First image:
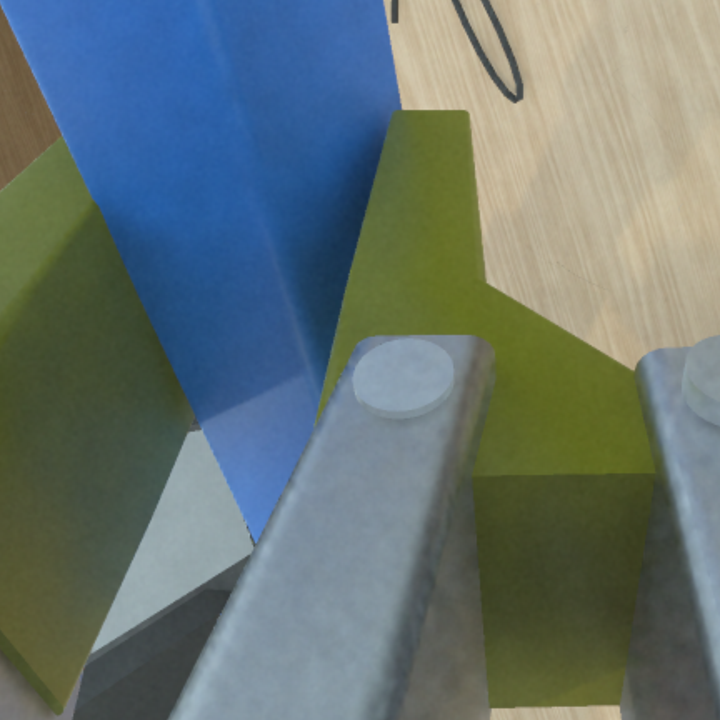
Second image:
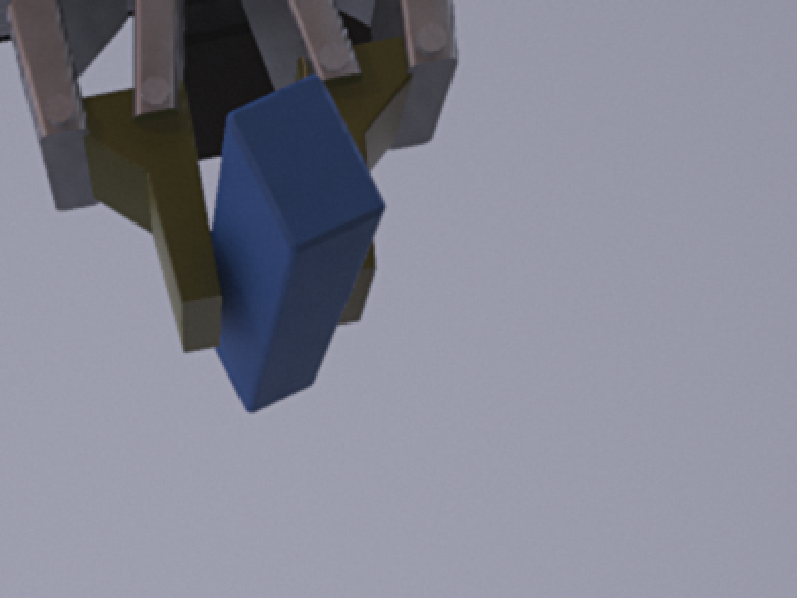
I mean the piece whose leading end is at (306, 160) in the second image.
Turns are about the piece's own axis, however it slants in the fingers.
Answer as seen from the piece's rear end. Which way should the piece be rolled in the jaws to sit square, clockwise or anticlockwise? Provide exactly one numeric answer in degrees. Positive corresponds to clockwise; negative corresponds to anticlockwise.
-16
